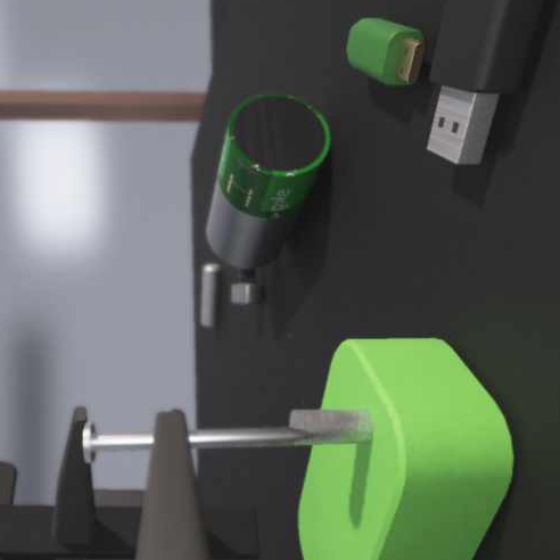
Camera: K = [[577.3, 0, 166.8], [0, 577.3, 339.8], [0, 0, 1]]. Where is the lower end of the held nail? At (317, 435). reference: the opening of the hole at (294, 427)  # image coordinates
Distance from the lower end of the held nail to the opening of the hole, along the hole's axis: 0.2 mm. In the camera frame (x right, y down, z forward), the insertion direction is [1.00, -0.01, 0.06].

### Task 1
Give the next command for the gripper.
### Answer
Tilt the held nail's rear end 6.6° to the near side, pivoting on its tip. Move the held nail 1.4 mm toward the top of the picture and 14.3 mm to the far side. Then guide it straight in.
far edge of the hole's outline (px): (291, 427)
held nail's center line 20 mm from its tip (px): (194, 439)
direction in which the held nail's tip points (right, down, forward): [1.00, -0.04, -0.05]
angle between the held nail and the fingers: 92.1°
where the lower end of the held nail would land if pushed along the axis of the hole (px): (318, 435)
